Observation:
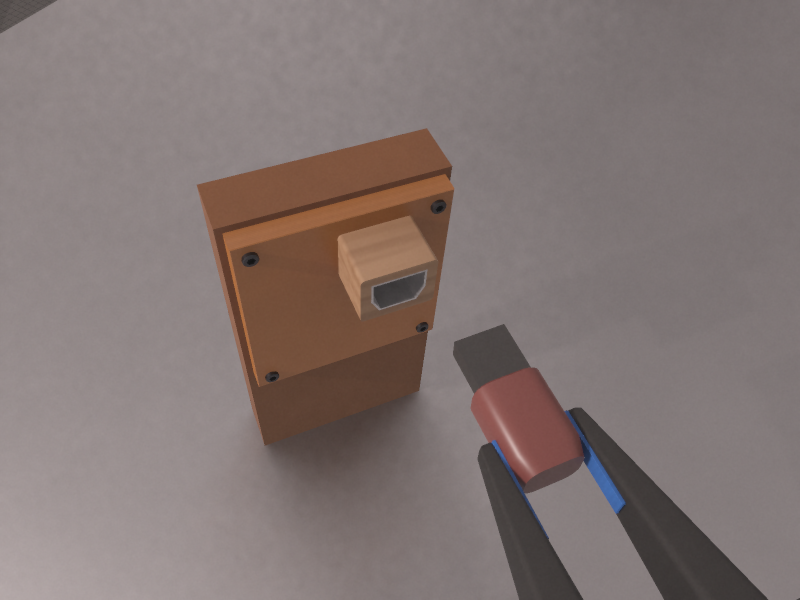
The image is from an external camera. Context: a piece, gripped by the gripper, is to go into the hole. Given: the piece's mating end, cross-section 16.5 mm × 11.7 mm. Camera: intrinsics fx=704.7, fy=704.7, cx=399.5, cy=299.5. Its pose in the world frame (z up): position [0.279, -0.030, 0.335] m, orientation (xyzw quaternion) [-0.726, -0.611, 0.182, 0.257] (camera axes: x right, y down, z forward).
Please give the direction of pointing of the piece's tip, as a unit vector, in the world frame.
[-0.98, -0.21, -0.02]
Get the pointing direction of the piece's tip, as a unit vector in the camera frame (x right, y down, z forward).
[-0.39, -0.74, 0.55]
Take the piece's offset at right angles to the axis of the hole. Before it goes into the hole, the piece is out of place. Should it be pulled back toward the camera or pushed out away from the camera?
Pulled back
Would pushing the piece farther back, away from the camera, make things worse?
Yes
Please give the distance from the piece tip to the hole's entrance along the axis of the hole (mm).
24.5
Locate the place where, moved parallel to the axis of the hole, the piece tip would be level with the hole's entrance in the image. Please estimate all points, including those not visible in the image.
(442, 283)
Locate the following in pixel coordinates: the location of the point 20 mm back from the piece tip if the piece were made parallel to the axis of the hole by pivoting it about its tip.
(508, 397)
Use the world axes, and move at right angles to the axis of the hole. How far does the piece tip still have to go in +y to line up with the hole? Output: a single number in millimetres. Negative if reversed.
-15.1
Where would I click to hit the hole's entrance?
(398, 291)
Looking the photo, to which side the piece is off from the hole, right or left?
Right
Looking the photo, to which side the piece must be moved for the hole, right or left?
Left
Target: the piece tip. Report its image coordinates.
(477, 343)
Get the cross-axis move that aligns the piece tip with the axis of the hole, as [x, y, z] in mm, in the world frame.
[3.3, -15.1, 2.9]
